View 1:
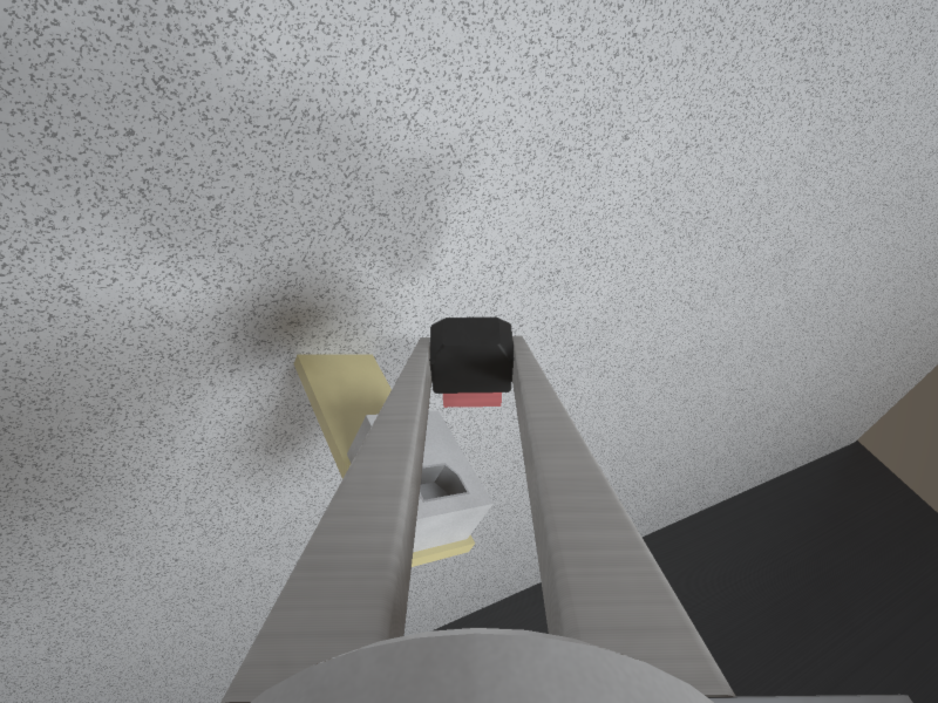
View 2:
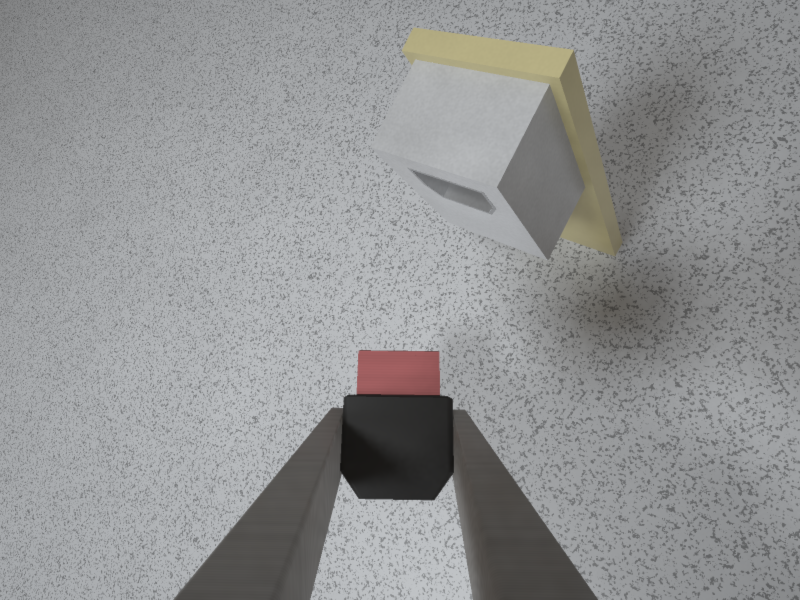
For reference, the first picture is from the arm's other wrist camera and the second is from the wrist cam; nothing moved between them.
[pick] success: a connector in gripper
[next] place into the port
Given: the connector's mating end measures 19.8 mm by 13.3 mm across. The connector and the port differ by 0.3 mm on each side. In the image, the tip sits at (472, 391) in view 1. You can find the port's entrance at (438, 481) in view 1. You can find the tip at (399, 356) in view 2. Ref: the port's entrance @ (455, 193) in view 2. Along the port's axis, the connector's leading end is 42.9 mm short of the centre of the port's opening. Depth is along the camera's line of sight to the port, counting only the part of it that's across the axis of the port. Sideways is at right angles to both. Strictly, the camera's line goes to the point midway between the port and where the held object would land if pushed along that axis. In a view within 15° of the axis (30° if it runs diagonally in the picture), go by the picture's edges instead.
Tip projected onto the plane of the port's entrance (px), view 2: (475, 207)
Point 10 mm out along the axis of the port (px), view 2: (437, 229)
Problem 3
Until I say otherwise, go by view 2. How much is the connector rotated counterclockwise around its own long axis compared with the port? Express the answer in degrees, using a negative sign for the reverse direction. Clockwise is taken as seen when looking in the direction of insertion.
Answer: -26
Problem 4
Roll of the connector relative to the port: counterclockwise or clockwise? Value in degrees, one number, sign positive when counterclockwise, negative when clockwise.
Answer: -26
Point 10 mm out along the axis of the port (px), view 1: (448, 464)
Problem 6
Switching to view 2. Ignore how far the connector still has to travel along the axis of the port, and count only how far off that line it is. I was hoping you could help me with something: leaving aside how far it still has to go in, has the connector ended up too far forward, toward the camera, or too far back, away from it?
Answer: back
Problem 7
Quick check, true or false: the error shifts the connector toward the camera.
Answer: False
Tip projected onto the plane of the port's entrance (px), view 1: (424, 468)
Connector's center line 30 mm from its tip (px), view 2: (397, 480)
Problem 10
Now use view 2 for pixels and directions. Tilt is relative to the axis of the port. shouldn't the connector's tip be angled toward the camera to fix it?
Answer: yes
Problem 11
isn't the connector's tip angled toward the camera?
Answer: no
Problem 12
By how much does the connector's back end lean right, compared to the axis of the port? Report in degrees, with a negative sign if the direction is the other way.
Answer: 25
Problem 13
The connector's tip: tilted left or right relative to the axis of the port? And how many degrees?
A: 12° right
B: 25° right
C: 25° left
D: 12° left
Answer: C
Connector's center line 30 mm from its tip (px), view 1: (471, 338)
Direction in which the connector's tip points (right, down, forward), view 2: [0.02, -0.95, 0.32]
